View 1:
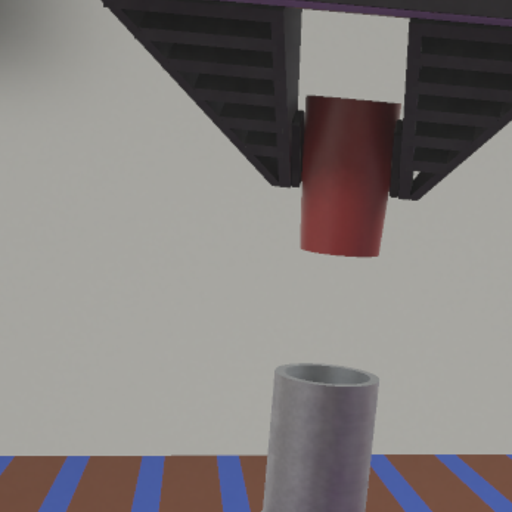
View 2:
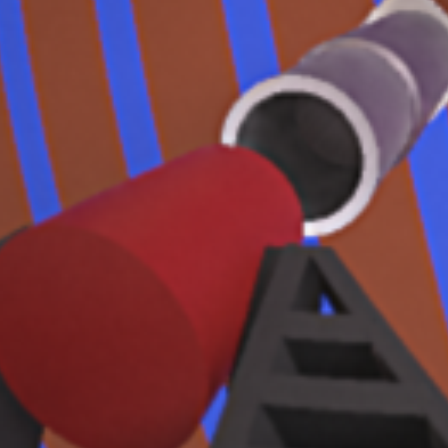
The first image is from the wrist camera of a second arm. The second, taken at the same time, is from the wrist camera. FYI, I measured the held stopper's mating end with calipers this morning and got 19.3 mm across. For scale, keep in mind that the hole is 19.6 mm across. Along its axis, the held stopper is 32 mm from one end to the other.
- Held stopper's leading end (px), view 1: (339, 251)
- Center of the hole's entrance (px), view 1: (327, 374)
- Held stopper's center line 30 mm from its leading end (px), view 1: (352, 109)
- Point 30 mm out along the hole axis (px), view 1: (340, 240)
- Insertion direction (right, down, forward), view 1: [-0.09, 0.96, 0.28]
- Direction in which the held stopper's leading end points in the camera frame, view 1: [-0.09, 0.96, 0.28]
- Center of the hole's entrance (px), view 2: (297, 157)
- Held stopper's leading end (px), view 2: (229, 220)
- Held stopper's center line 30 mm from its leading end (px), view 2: (99, 339)
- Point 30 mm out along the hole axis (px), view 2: (221, 226)
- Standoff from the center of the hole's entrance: 27.6 mm
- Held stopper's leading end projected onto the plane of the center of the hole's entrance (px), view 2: (297, 158)
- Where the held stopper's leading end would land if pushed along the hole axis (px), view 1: (327, 374)
